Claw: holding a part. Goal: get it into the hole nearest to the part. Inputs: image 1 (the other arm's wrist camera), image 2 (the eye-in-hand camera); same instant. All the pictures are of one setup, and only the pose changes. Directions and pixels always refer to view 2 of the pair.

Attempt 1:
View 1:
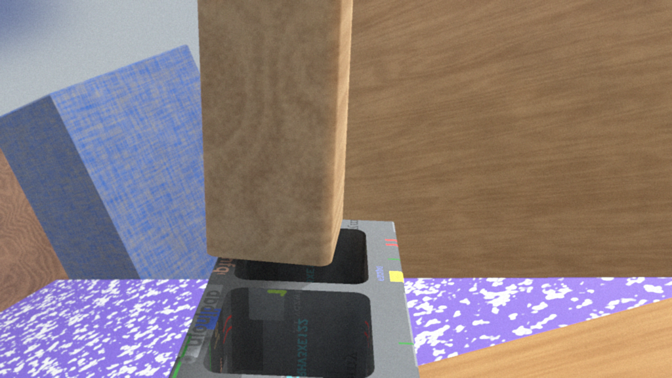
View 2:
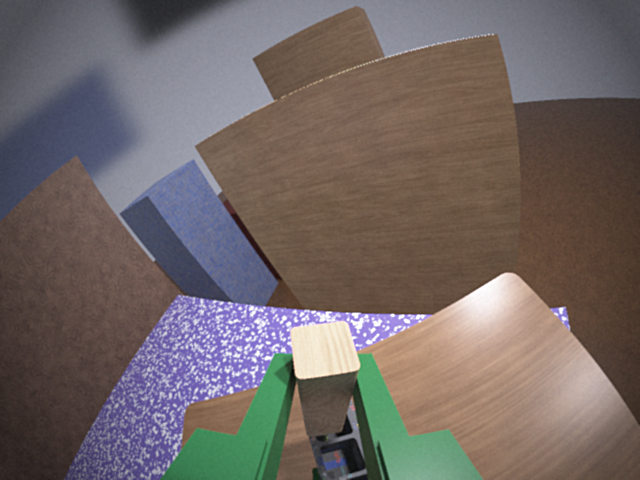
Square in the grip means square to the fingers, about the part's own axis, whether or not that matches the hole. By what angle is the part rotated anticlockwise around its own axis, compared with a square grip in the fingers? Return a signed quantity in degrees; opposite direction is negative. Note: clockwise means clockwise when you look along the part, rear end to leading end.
10.0
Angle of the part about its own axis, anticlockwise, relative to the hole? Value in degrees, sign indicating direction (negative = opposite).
-5.5
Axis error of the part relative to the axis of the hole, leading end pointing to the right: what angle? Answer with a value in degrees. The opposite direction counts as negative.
-0.5
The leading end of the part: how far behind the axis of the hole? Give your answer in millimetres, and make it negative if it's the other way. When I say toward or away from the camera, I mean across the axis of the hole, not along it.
1.8
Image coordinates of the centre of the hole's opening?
(331, 422)
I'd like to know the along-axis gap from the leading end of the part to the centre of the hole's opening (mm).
2.2 mm

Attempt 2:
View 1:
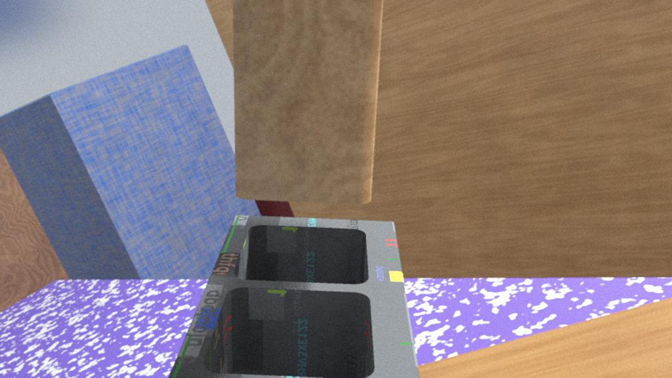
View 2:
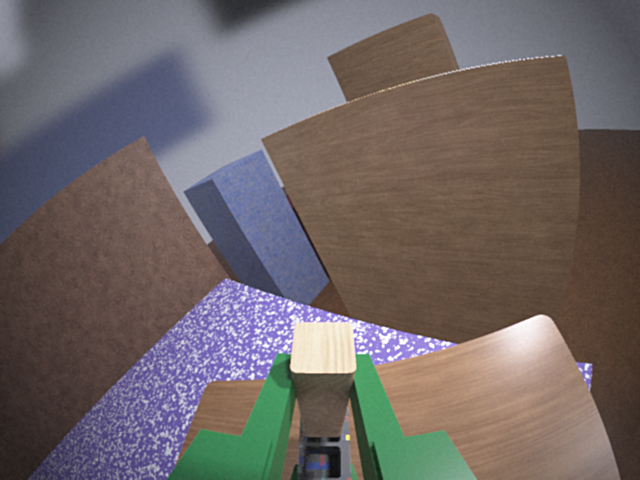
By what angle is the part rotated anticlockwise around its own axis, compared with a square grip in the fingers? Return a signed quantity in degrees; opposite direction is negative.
0.0
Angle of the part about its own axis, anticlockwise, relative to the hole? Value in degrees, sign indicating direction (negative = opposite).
0.0
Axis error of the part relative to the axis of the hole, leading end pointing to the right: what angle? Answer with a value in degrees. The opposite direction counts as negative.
0.0
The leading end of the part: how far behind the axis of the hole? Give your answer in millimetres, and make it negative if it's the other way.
0.0
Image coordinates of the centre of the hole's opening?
(322, 427)
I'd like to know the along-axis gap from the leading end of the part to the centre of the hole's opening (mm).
16.1 mm

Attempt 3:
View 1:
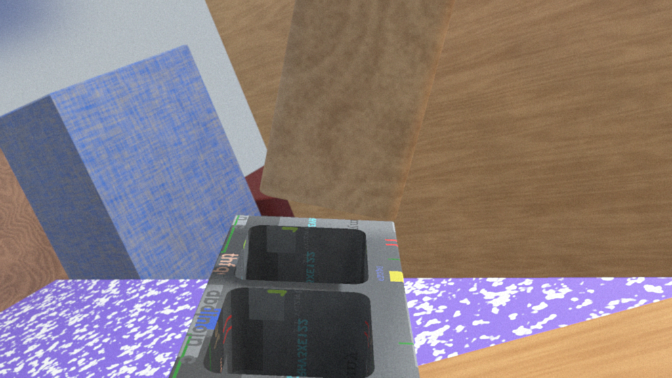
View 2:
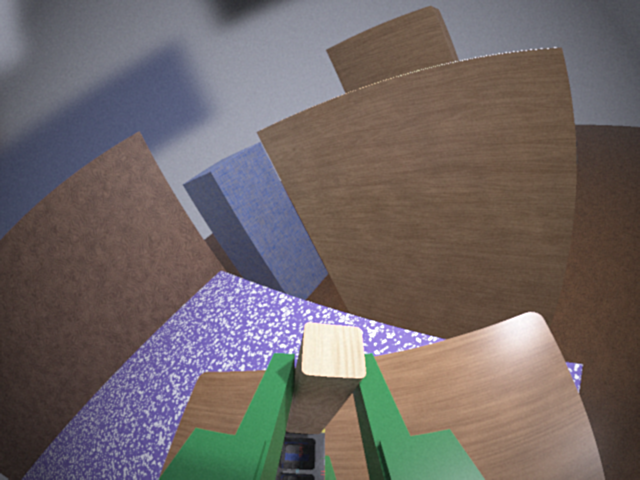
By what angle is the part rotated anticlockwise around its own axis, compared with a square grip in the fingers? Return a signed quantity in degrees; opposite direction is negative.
0.0
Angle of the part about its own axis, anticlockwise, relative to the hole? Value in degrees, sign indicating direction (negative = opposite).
0.3
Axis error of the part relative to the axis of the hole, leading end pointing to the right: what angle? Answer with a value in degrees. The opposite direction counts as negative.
-9.6
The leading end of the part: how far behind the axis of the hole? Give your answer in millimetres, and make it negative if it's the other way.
-4.8
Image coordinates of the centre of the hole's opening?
(299, 418)
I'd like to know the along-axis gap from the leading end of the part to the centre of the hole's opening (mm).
16.6 mm

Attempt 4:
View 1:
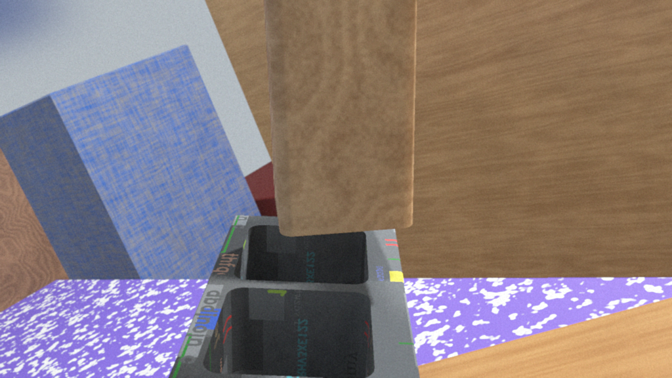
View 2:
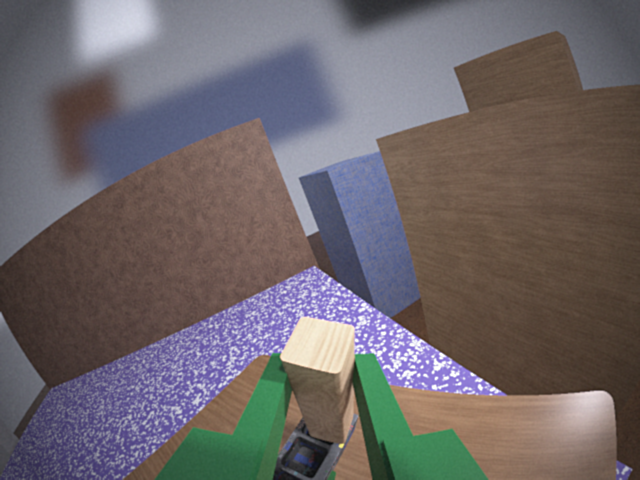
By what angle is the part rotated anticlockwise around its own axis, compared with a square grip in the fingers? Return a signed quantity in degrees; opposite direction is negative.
-18.0
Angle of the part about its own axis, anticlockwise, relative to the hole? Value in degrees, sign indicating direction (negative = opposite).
8.6
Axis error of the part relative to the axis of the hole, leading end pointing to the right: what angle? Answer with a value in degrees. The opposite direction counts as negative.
2.9
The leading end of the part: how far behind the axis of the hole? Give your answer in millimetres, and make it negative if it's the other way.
-3.7
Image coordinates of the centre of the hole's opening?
(323, 425)
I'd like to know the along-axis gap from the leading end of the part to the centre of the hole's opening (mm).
10.4 mm
